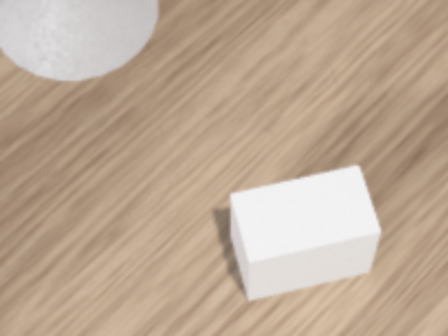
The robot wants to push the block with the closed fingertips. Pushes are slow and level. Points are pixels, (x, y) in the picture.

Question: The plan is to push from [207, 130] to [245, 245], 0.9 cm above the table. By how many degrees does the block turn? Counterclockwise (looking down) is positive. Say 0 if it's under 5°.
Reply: 38
